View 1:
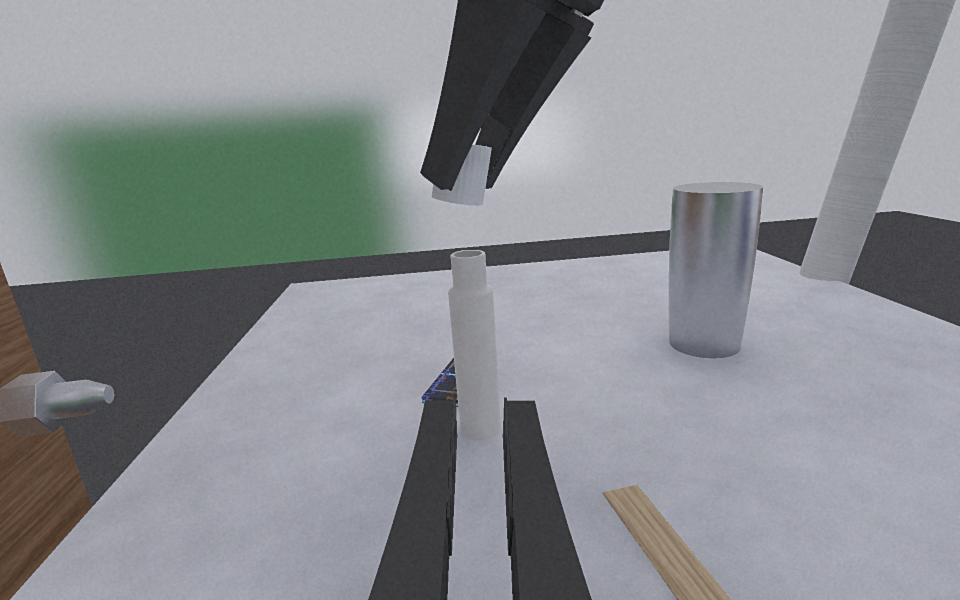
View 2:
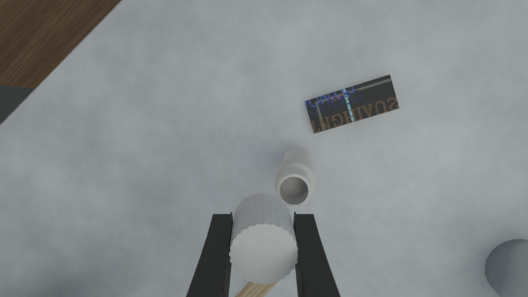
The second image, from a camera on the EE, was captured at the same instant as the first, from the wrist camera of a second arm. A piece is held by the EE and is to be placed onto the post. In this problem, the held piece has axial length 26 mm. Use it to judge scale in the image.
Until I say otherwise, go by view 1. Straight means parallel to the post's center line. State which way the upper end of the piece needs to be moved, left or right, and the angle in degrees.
Left, 13 degrees
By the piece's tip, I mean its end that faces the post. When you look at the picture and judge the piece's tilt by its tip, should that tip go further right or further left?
The tip should go further right.
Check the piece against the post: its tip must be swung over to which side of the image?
Right
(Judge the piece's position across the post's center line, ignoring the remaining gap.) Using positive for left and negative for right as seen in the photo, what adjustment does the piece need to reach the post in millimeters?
-3.1 mm
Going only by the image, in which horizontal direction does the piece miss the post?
Leftward
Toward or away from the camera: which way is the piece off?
Toward the camera
